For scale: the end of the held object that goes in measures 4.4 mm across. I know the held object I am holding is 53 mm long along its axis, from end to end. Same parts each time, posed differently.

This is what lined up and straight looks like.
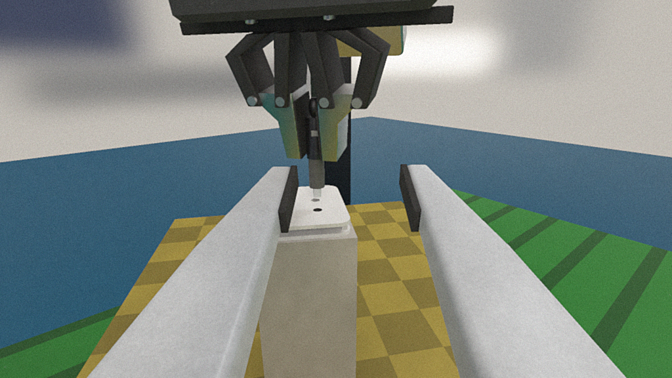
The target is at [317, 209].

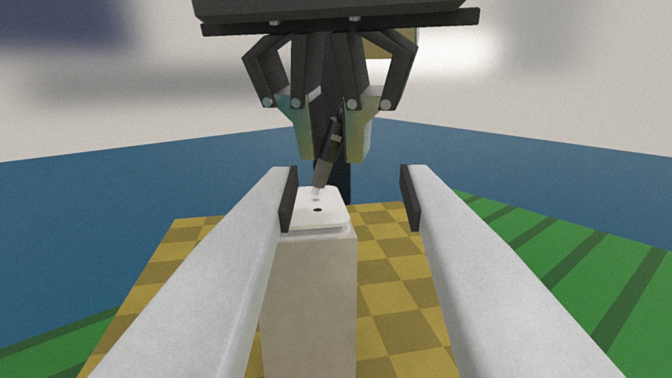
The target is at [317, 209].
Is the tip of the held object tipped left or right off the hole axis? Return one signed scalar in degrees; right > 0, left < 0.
-19

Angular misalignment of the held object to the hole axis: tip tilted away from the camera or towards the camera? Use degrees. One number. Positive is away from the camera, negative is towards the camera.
8
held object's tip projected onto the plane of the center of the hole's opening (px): [315, 208]

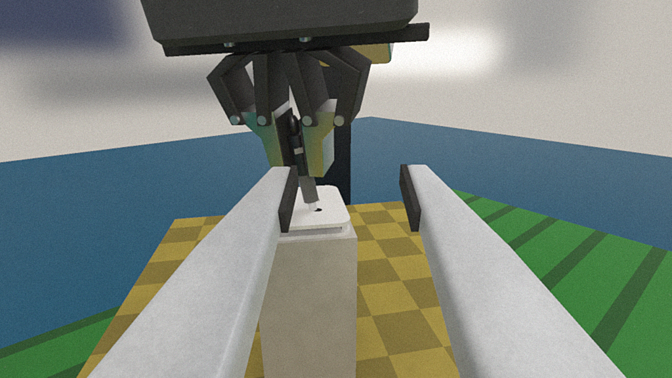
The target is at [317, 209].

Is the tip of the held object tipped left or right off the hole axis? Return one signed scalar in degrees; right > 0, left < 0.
10

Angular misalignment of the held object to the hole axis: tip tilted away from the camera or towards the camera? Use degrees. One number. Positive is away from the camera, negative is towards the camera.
2
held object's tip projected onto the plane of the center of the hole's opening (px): [313, 210]

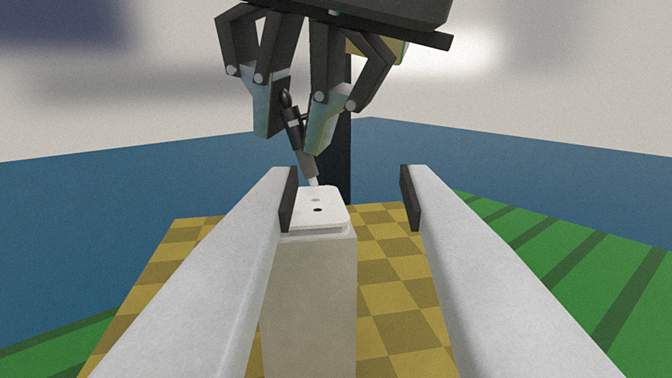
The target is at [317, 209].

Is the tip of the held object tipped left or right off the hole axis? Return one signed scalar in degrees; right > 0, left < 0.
16

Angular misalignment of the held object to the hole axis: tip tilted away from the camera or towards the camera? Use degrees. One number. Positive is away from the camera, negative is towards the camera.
-3
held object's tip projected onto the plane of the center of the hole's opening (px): [315, 209]

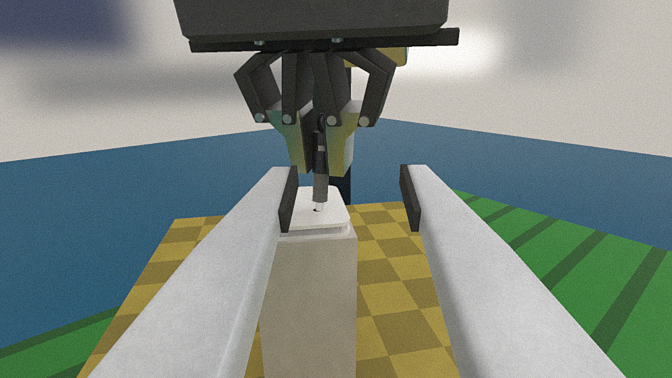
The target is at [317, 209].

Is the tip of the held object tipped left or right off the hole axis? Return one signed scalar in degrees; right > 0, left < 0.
-4

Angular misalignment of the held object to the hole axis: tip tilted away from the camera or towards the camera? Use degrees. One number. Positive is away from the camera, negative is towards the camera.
-1
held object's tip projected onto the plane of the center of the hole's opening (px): [319, 210]

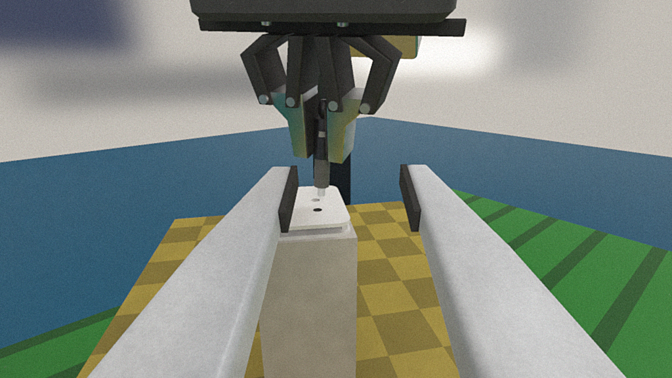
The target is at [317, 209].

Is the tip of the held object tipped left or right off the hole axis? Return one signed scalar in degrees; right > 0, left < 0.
-3

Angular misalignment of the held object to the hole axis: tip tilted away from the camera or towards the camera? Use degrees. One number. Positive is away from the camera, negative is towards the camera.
1
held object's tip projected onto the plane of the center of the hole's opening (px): [321, 206]

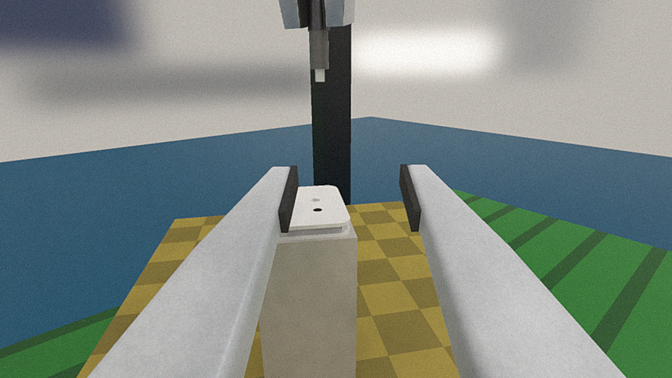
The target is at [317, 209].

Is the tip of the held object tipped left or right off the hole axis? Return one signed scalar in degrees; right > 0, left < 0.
0

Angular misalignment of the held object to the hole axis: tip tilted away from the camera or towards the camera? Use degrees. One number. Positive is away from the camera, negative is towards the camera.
-1
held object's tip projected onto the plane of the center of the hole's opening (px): [323, 215]

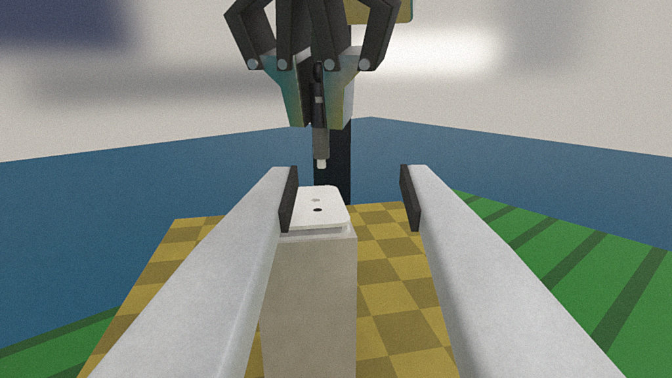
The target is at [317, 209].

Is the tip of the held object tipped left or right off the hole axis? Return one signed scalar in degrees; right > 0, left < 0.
0

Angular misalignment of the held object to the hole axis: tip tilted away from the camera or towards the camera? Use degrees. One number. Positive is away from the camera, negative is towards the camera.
3
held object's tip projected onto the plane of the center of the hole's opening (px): [322, 211]
